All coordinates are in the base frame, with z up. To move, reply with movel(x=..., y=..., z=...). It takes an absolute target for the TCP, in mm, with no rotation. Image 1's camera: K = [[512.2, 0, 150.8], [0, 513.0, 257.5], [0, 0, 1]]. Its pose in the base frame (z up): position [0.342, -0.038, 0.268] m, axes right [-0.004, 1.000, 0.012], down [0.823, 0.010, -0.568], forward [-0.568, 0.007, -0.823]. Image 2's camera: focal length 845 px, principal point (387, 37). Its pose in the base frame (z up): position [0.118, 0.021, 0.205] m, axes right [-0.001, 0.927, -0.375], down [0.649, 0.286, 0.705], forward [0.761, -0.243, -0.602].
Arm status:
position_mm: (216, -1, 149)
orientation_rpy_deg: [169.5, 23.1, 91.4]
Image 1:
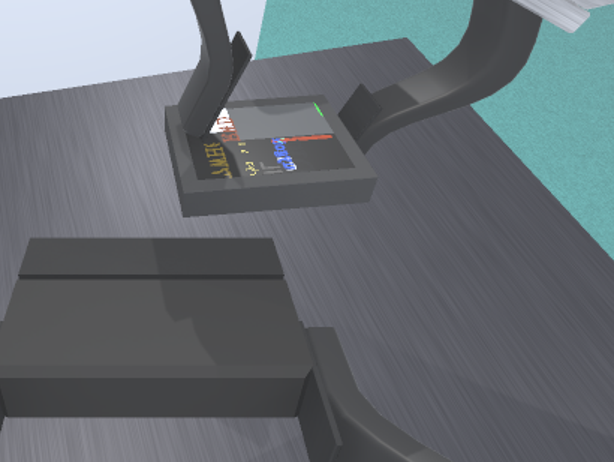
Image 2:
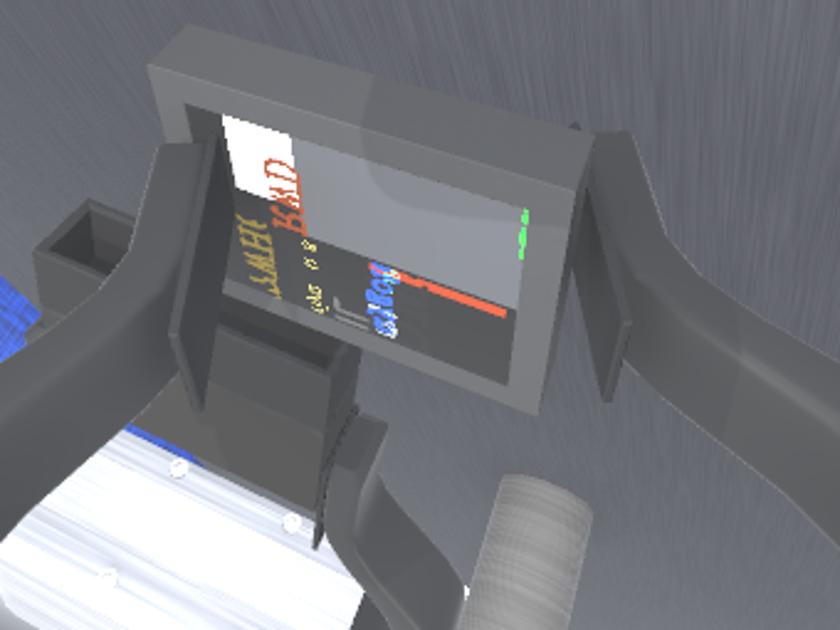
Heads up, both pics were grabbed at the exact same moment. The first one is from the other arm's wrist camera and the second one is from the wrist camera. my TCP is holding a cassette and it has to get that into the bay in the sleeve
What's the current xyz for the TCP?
(216, -1, 149)
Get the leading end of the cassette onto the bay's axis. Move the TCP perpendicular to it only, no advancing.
movel(x=219, y=-37, z=141)
